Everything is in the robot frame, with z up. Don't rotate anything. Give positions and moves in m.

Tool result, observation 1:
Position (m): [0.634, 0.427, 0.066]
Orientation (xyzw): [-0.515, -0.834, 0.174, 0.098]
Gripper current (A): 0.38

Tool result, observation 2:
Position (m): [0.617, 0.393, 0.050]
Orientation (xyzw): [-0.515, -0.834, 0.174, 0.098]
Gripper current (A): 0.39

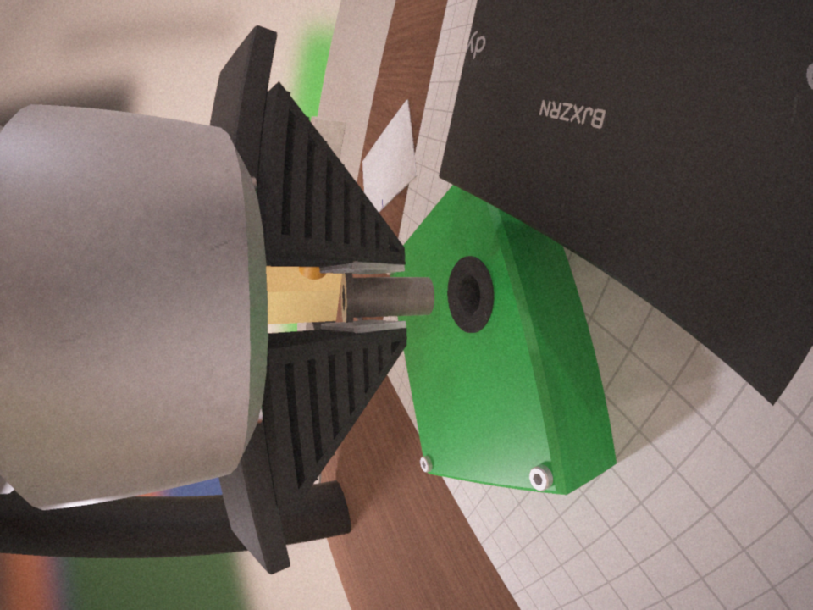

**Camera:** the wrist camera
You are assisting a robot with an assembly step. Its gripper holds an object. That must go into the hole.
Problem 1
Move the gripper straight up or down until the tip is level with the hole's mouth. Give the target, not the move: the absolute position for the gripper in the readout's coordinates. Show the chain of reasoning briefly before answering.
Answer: Now at [0.617, 0.393, 0.050]
Move by [0.000, 0.000, -0.011]
x: 0.617 + 0.000 = 0.617
y: 0.393 + 0.000 = 0.393
z: 0.050 - 0.011 = 0.039
Answer: [0.617, 0.393, 0.039]
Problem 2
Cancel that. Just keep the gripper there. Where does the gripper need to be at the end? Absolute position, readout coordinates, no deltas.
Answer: [0.617, 0.393, 0.050]
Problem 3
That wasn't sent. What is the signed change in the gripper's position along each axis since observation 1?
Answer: [-0.017, -0.034, -0.016]
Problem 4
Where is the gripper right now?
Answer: [0.617, 0.393, 0.050]
